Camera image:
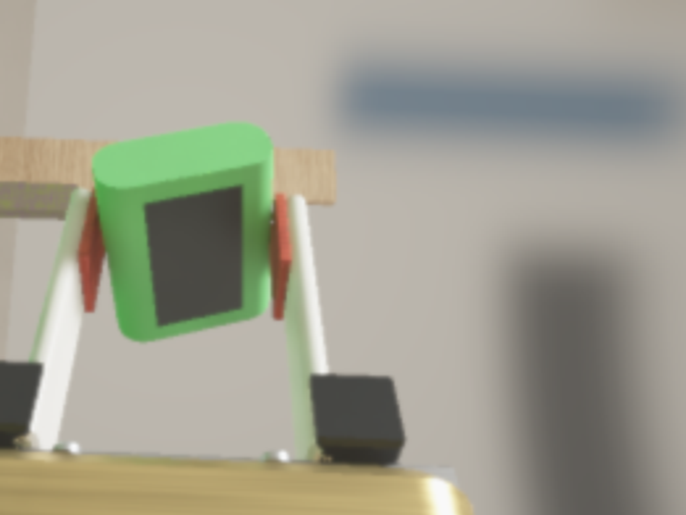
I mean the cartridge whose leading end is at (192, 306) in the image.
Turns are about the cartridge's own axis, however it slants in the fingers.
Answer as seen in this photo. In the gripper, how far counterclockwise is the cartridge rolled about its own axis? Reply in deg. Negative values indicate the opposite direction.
+16
